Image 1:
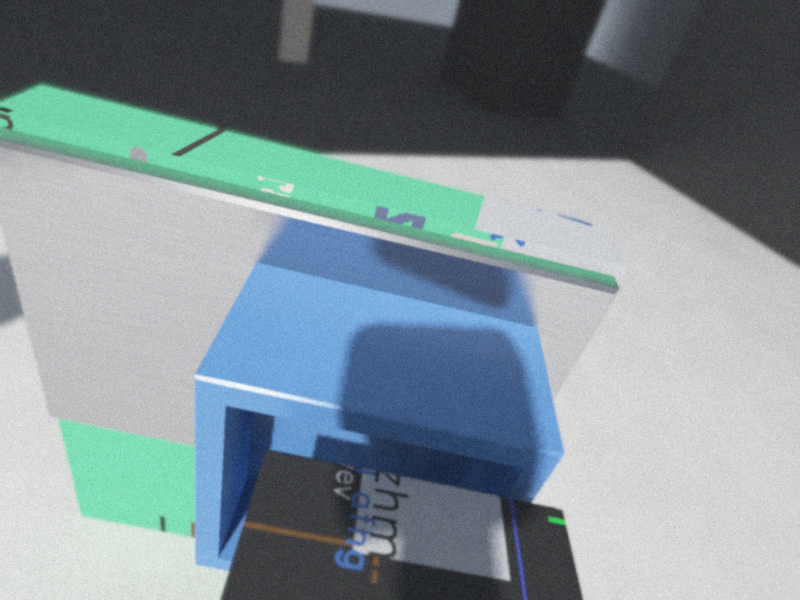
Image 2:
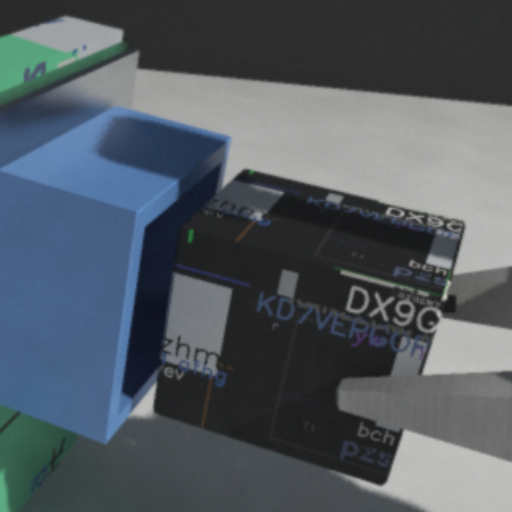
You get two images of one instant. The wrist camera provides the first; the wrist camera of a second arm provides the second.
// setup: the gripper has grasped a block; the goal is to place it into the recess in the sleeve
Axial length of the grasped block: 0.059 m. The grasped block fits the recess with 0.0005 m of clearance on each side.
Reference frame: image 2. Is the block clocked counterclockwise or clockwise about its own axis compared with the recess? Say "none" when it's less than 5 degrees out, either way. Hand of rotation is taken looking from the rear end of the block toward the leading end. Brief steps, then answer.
Across its leading end, its midline runs from (184, 365) to (212, 197)
Matched to the recess, that would run from (185, 364) to (211, 198)
So it's rolled about 2° clockwise
Answer: none
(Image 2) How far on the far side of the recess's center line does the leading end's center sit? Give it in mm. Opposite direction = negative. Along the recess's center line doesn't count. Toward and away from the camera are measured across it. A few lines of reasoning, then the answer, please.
Image 2: leading end at (197, 286), recess at (171, 285)
Image 1: leading end at (383, 554), recess at (351, 519)
Let g be the gap along the axis, d the offset away from image 2's camera, and s the offset downward in image 2
s ≈ -2.0 mm
In image 2 it looks 6.6 mm out along the axis: 0.96 g + 0.27 d = 6.6
In image 1 it looks 7.0 mm across the axis (right is positive): 0.84 d - 0.55 s = 7.0
Solving: g = 4.9 mm, d = 7.0 mm
Answer: 7.0
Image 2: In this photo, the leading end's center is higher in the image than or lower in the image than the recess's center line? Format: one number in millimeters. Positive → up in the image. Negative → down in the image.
2.0
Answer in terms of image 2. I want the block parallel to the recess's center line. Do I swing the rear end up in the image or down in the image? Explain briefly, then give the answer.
Leading end at (197, 286)
50 mm back along its center line: (389, 339)
If it were straight, that would be at (387, 346)
The difference has a component of 7.1 px up in the image
At about 4.12 px/mm, that's 7.1 / 4.12 = 1.7 mm
Its rear end leans asin(1.7 / 50) = 2° that way, so its leading end points down in the image
Answer: down
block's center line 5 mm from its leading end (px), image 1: (381, 581)
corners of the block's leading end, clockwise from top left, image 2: (179, 228), (240, 171), (212, 329), (152, 407)
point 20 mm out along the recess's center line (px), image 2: (245, 309)
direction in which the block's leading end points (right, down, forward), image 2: [-0.92, -0.29, 0.26]
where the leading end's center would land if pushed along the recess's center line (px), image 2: (180, 280)
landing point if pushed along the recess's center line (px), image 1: (385, 530)
